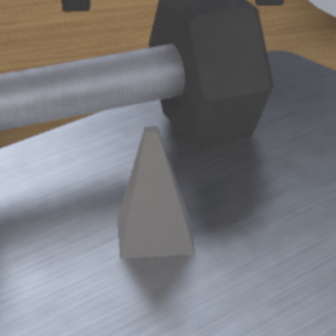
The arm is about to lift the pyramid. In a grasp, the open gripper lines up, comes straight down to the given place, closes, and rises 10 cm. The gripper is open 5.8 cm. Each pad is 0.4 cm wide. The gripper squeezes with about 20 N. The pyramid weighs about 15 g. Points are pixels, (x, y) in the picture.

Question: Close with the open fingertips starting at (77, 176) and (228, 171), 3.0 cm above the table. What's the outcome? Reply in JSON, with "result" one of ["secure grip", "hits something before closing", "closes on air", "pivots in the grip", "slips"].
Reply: {"result": "secure grip"}
